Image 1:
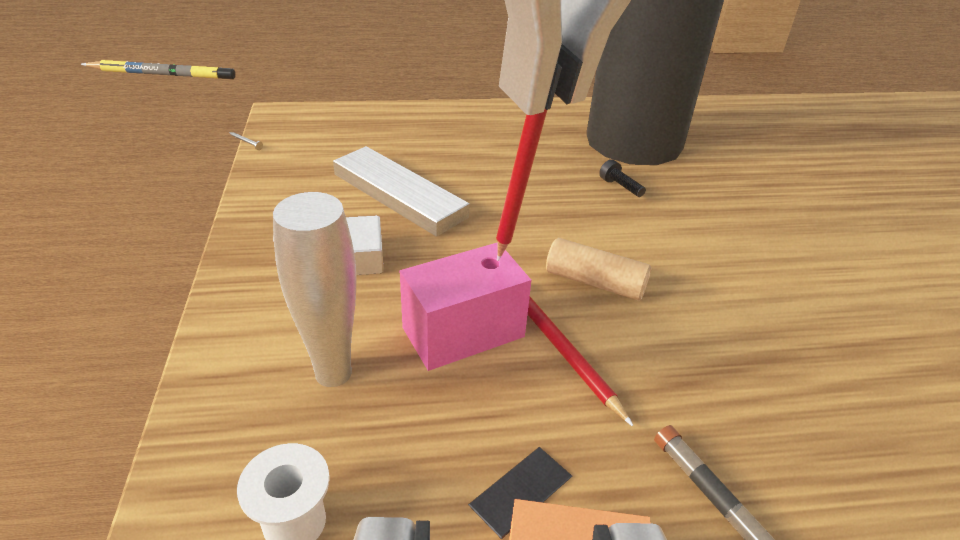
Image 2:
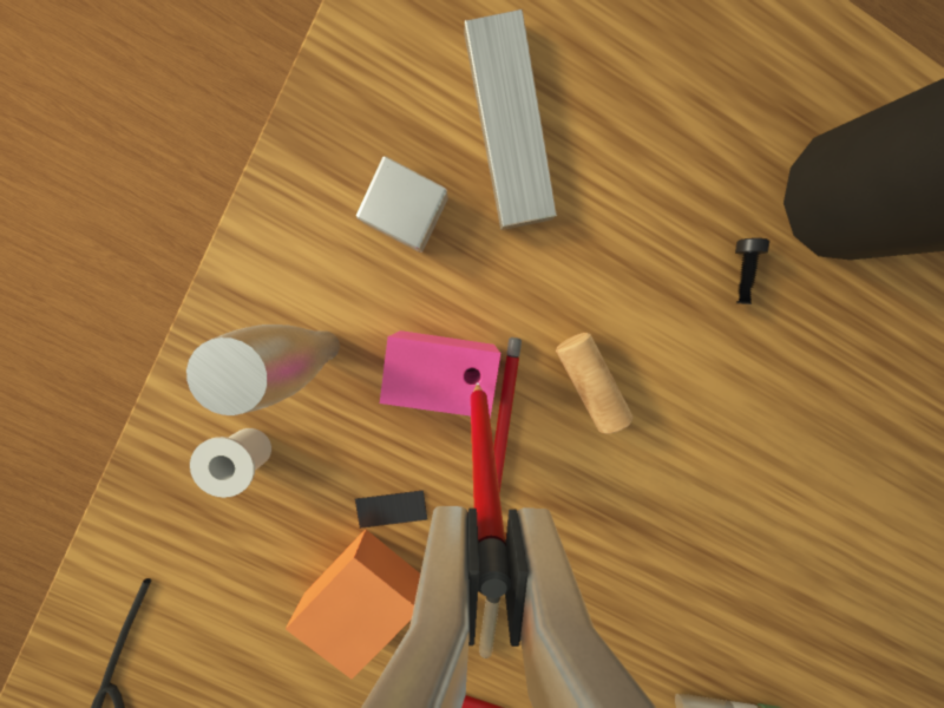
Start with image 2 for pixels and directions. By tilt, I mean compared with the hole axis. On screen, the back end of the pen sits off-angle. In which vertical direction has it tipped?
Down

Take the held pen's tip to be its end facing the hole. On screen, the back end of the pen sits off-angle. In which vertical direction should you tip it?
Up

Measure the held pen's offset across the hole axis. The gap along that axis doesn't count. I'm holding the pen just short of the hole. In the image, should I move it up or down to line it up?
up

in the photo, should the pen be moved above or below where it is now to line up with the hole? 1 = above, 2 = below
1

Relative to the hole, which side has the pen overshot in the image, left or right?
Right

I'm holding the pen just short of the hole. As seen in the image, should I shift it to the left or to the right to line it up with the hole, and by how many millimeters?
To the left, 2.5 mm
